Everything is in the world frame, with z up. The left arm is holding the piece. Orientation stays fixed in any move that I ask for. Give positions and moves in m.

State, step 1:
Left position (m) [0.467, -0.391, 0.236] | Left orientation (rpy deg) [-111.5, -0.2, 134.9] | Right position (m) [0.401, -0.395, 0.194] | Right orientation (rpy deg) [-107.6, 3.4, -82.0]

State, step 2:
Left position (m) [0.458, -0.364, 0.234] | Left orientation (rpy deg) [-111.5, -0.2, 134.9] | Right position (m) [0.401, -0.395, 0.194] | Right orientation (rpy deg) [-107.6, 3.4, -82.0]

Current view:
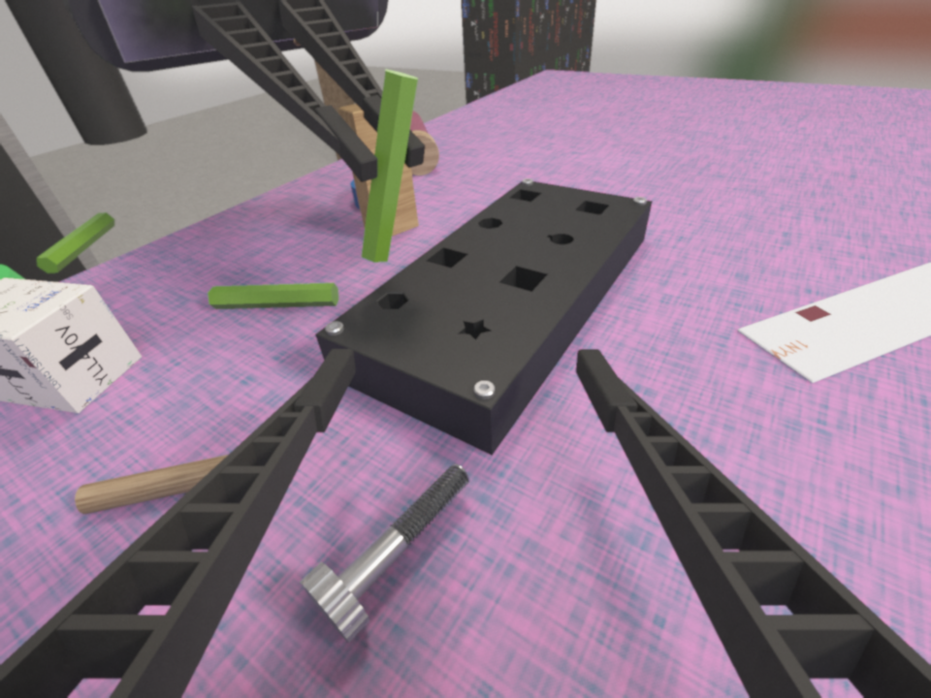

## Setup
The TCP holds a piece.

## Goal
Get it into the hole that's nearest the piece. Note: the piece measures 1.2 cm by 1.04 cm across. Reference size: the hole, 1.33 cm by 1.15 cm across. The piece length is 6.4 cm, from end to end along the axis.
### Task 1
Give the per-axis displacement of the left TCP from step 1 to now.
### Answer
[-0.009, 0.027, -0.002]

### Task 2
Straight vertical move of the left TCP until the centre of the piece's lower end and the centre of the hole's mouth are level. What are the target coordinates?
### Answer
[0.458, -0.364, 0.214]

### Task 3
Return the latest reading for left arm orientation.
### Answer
[-111.5, -0.2, 134.9]
